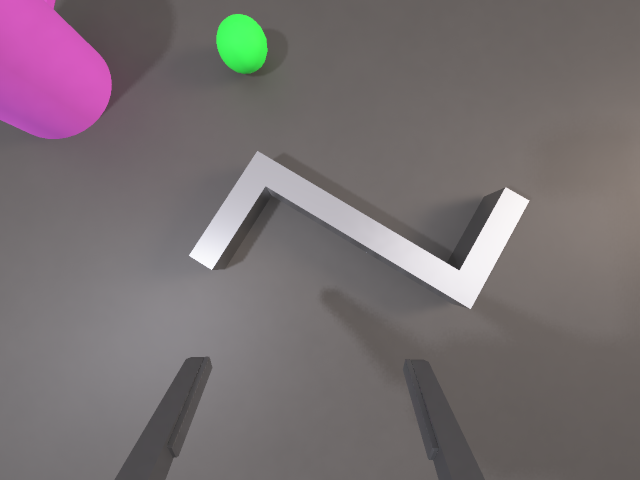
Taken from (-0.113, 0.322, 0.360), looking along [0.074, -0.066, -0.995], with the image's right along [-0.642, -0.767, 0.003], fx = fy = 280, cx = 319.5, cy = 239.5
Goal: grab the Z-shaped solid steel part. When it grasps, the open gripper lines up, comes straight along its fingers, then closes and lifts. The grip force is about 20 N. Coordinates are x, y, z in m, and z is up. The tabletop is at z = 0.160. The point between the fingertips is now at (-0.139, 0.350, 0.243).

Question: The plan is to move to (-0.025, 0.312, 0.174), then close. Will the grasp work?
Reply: No.
